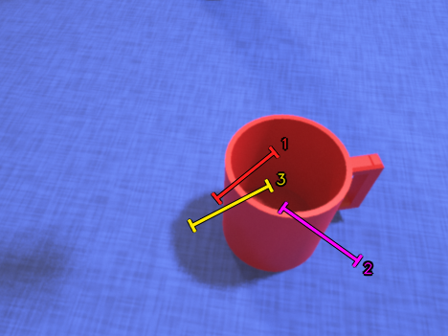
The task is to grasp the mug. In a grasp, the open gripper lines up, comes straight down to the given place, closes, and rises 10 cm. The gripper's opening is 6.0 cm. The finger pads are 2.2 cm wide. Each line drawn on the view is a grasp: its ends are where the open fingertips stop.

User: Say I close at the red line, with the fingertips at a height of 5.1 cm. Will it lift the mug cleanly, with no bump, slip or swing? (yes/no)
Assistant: no
